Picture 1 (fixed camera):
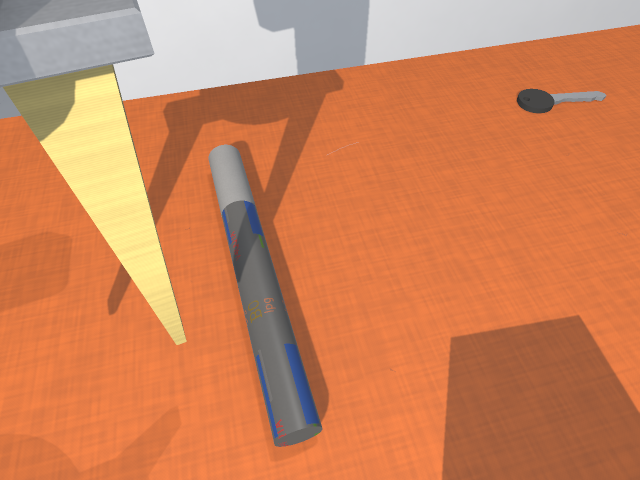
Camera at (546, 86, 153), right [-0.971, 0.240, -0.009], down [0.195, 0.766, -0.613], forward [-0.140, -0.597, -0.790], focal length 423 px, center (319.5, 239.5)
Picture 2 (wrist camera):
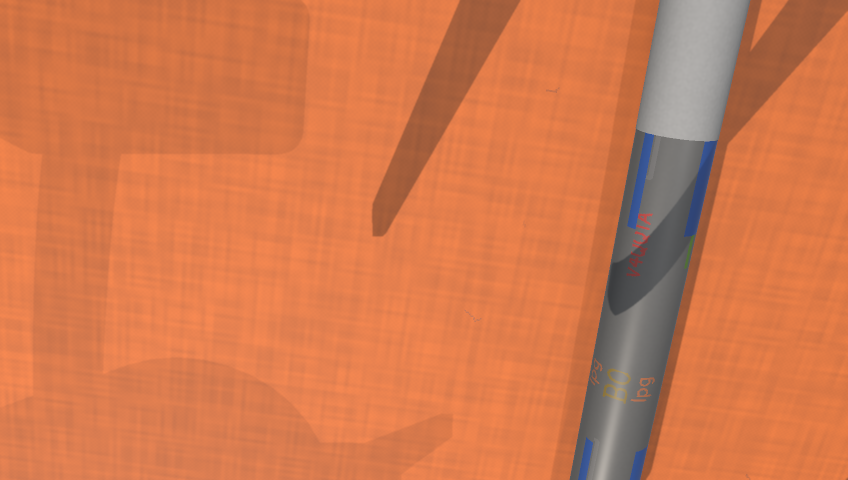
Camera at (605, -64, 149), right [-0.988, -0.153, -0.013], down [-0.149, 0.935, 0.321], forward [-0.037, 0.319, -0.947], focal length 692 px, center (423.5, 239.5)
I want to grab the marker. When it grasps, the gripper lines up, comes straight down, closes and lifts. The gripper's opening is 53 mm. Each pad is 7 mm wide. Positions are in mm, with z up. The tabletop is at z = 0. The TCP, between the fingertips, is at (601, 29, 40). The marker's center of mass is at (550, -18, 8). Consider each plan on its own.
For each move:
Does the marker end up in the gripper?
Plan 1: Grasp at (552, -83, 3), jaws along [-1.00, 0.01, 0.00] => Yes
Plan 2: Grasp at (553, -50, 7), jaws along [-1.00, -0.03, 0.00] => Yes
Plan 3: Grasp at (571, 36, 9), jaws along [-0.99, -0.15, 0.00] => No
